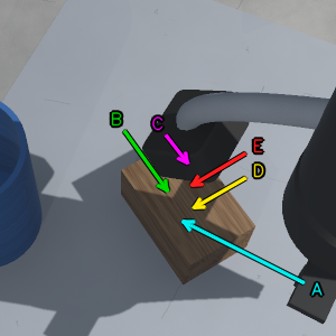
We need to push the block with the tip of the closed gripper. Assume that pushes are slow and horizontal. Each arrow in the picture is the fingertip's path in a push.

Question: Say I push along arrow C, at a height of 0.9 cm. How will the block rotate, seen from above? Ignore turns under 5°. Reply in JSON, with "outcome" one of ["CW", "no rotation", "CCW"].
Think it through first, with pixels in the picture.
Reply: The push goes from (166, 135) to (187, 162).
In the picture, it goes mostly down.
The center of mass is at (184, 209). Projected to the push's height, it's at (183, 214).
The push's line passes right of the center of mass.
Pushing down, right of the center of mass, turns it clockwise.
Answer: {"outcome": "CW"}
